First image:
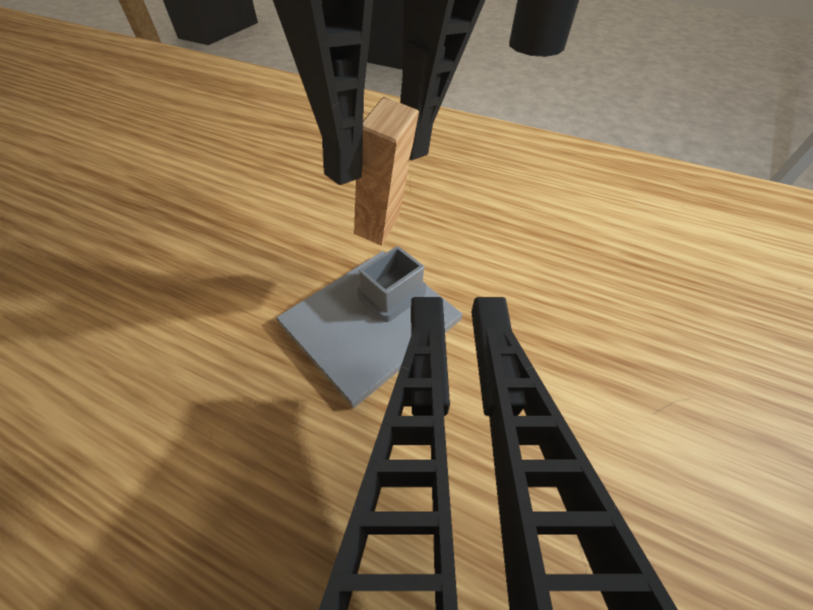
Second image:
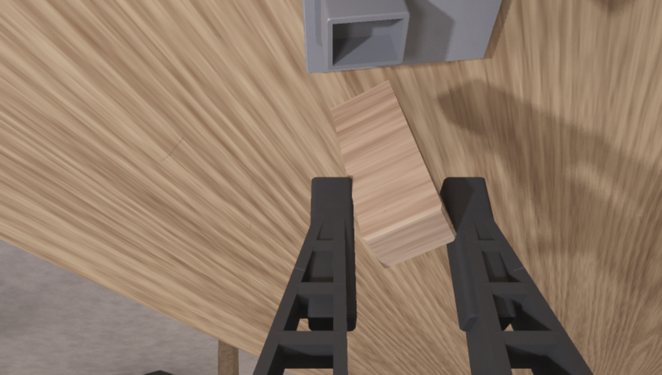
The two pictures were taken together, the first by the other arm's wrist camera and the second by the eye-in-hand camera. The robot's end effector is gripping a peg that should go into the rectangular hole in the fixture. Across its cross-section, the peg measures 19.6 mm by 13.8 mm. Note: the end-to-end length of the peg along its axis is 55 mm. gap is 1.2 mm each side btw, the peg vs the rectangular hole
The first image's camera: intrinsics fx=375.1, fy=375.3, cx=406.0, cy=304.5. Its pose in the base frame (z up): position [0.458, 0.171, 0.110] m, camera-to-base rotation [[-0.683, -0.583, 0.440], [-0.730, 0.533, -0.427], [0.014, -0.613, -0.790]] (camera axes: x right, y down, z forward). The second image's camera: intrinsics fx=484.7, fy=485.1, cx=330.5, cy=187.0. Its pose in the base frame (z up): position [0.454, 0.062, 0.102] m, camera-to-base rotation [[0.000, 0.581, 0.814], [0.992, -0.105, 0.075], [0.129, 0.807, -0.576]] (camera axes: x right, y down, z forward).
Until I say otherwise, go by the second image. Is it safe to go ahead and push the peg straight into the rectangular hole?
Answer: Not yet. Swing the peg's tail end 3° left and 11° away from the camera, pivoting on its tip. Twist it 25° clockwise, as seen from its tail end. Shift the peg 4.9 mm right and 11.3 mm toward the camera. Then guide it straight in.
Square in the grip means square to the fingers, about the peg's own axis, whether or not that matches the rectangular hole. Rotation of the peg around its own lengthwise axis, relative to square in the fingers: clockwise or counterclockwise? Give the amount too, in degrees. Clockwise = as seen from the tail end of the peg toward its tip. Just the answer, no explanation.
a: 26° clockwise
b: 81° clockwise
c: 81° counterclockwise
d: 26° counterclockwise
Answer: d
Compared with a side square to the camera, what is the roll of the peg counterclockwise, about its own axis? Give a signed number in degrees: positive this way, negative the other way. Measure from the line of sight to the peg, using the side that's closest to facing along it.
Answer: 8
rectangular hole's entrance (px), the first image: (391, 268)
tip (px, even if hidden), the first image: (376, 226)
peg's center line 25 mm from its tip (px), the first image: (381, 185)
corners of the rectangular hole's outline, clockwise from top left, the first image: (363, 270), (397, 248), (419, 265), (385, 289)
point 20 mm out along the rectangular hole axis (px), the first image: (390, 236)
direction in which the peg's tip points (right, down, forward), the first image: [-0.15, 0.48, 0.87]
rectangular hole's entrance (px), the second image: (367, 43)
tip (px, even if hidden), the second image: (367, 109)
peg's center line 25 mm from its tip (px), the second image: (384, 159)
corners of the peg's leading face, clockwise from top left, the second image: (333, 108), (386, 81), (400, 110), (350, 135)
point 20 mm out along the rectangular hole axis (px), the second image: (378, 86)
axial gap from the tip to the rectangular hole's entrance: 17.0 mm
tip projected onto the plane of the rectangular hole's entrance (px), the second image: (359, 73)
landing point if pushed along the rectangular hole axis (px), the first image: (378, 252)
